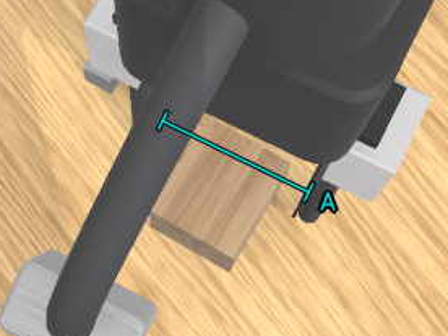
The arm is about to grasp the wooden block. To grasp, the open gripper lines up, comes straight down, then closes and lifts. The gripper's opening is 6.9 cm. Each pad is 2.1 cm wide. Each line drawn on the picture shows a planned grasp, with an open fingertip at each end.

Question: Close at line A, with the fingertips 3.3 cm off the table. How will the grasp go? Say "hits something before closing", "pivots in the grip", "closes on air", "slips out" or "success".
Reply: closes on air
